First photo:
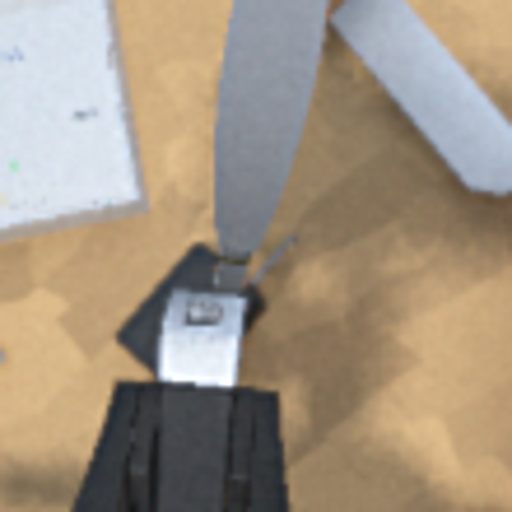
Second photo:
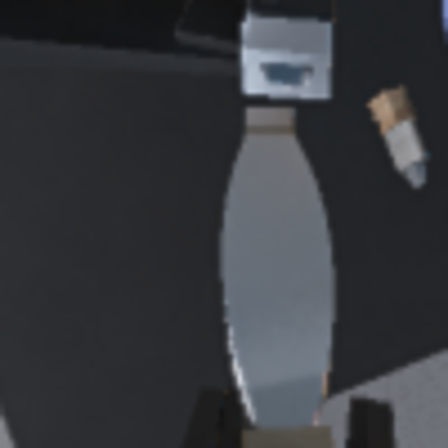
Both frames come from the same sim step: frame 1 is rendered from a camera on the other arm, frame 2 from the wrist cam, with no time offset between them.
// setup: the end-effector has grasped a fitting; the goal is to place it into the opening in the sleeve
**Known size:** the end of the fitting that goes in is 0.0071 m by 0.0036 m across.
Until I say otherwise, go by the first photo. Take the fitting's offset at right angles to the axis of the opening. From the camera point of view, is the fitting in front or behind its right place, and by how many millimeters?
In front, 2.5 mm

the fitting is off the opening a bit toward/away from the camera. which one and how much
toward, 2.5 mm

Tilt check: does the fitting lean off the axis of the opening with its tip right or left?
left

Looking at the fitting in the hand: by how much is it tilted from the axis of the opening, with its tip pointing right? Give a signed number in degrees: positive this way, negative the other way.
-6

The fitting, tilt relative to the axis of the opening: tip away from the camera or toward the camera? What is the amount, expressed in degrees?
toward, 6 deg
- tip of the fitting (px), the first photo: (230,285)
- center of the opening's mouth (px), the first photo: (204,313)
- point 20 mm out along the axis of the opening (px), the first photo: (215,152)
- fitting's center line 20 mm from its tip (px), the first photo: (260,115)
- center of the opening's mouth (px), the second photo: (286,74)
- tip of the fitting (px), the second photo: (268,114)
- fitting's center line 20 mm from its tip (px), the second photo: (275,236)
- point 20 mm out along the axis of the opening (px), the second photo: (278,186)
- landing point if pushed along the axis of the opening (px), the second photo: (270,88)
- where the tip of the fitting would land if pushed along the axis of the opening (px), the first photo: (227,324)

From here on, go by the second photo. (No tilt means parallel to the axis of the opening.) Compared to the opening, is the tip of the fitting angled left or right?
Left.

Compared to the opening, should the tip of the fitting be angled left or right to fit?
Right.
